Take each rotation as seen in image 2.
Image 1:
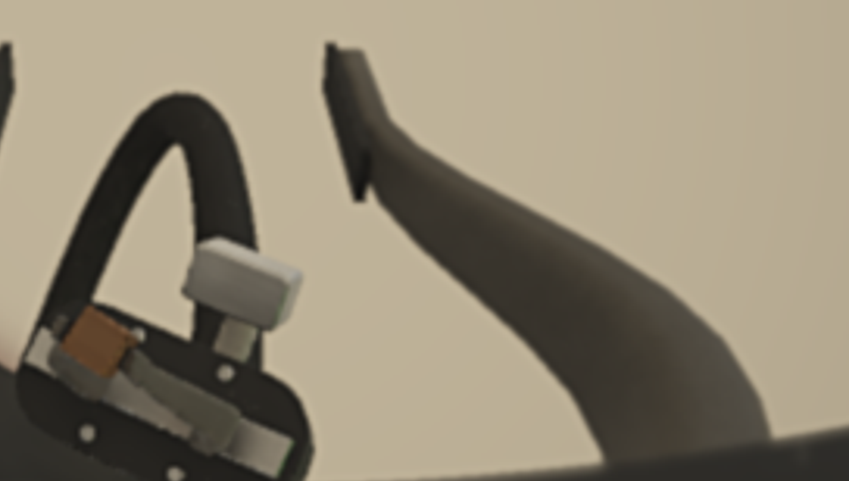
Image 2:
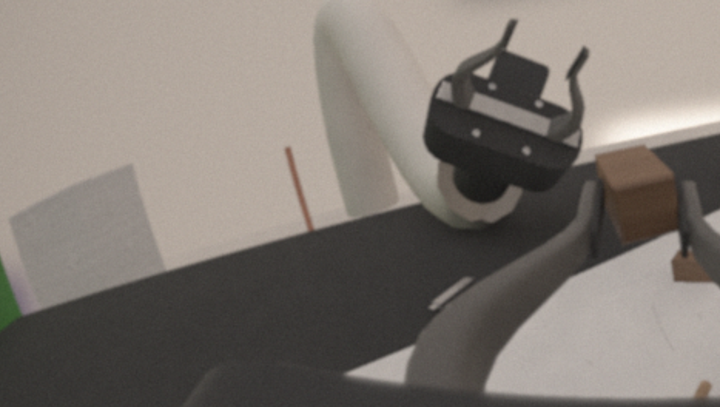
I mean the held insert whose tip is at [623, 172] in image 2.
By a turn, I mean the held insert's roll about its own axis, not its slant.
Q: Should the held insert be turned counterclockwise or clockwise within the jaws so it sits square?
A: clockwise
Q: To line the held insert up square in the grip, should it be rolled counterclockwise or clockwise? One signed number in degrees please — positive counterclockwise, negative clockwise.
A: -9
